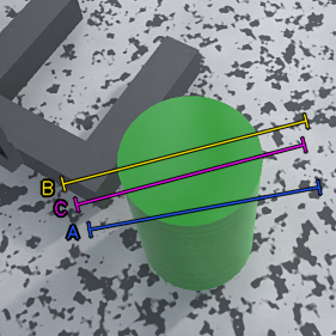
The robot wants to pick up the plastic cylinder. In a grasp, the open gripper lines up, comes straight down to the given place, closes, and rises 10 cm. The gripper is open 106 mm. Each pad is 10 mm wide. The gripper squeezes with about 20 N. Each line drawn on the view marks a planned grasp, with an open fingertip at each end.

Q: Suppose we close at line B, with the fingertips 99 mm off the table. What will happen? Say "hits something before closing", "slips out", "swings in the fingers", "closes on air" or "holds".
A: closes on air
